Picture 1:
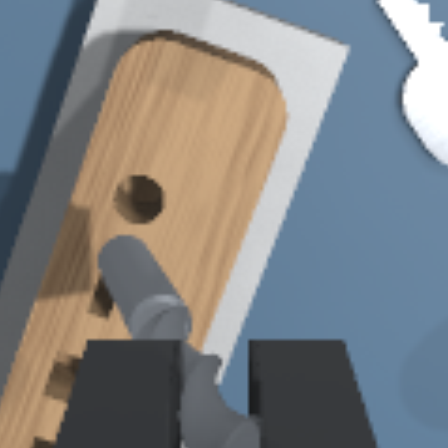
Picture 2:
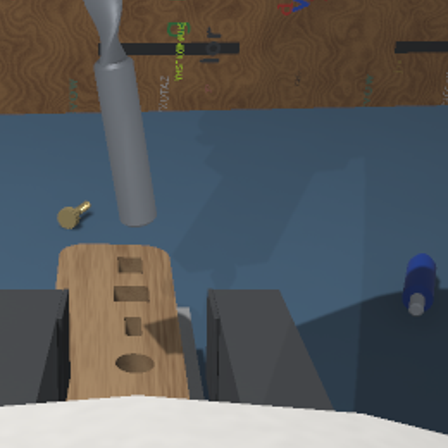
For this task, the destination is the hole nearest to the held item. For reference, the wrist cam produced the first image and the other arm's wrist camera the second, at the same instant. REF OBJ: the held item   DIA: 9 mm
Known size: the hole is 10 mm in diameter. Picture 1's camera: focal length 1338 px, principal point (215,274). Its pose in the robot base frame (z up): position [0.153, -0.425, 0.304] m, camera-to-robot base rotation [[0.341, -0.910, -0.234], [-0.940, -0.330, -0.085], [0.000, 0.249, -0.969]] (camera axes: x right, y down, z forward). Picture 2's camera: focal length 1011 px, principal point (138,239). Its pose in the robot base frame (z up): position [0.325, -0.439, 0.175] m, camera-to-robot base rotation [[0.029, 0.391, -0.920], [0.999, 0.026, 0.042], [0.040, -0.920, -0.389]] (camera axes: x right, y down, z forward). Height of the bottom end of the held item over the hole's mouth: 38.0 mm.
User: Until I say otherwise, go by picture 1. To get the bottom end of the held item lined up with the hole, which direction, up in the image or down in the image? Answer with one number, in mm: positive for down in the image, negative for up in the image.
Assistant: -2.8
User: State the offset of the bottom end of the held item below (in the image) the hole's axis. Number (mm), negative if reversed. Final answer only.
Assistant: 2.8
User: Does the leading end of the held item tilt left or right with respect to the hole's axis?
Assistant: Left
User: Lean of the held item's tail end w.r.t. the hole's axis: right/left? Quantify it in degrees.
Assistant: Right, 11.4°
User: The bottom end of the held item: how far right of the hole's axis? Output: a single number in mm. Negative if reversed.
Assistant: -0.6
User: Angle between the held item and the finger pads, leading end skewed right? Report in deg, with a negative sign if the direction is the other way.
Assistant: -11.4
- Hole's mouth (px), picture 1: (139,199)
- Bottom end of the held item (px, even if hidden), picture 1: (123,259)
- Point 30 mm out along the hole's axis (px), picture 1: (129,233)
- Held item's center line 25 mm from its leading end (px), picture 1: (145,297)
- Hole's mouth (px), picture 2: (134,363)
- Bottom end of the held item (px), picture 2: (138,220)
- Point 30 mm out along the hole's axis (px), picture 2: (139,255)
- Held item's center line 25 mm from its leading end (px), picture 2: (123,124)
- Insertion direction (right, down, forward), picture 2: [-0.04, 0.92, 0.39]
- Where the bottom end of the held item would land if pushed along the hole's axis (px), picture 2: (133,357)
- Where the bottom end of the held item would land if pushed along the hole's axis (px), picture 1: (136,213)
